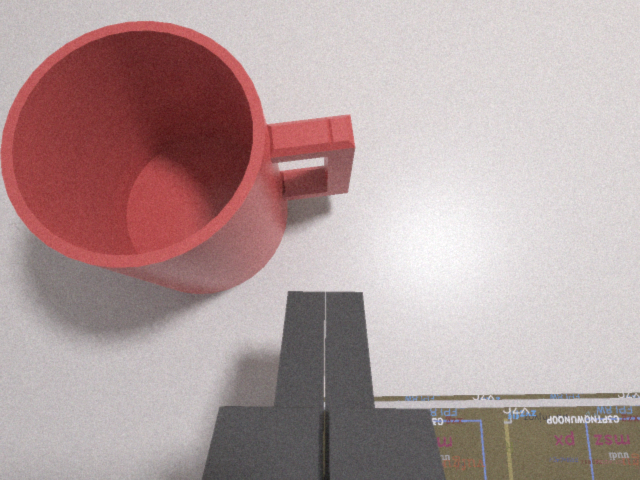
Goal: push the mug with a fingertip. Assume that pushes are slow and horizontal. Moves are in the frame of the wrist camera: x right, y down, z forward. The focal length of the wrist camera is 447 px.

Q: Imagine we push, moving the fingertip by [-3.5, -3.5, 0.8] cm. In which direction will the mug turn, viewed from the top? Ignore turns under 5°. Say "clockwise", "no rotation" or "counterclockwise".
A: no rotation
